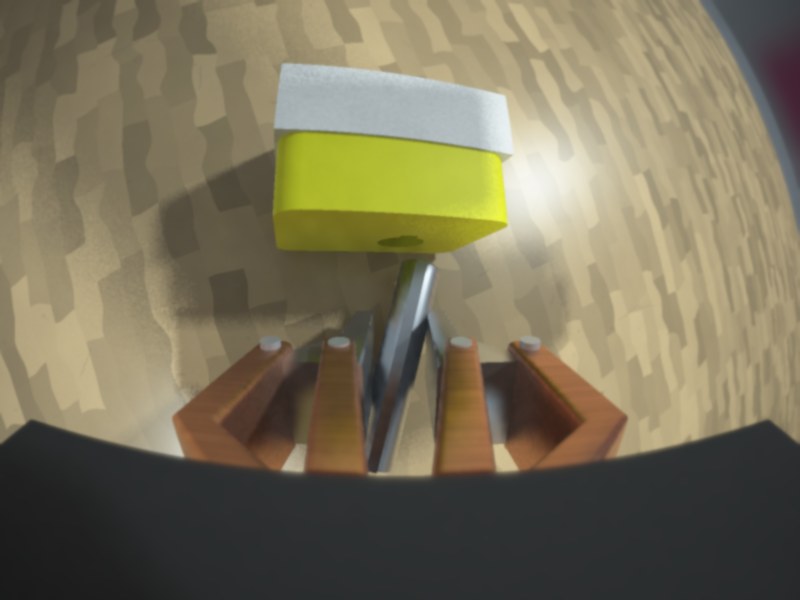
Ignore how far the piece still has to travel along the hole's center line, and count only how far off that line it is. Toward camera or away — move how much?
4.7 mm toward the camera.

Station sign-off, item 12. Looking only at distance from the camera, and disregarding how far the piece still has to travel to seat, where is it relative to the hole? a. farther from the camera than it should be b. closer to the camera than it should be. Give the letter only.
a

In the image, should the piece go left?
Yes

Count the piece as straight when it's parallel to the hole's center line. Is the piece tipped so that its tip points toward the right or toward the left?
Its tip points toward the right.

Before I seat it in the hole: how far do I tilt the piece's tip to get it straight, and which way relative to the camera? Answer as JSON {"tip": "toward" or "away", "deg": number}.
{"tip": "toward", "deg": 7}

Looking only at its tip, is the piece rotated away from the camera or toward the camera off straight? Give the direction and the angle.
Away from the camera, 7°
